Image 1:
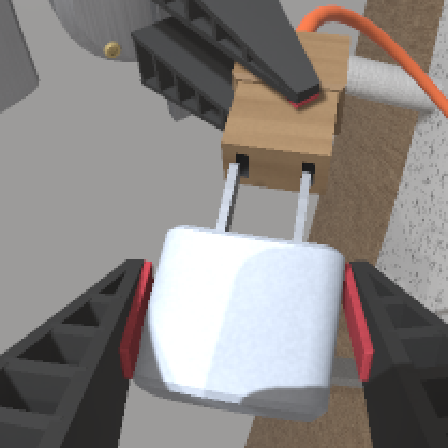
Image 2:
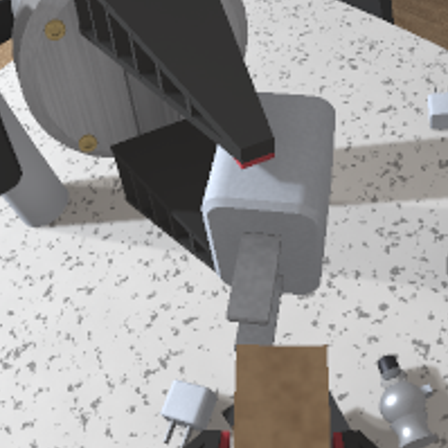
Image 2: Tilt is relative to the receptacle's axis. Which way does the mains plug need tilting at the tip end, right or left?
Right
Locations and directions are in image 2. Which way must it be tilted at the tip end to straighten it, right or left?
right
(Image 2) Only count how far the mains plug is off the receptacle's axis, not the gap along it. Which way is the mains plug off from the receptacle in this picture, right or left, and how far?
Left, 5 mm
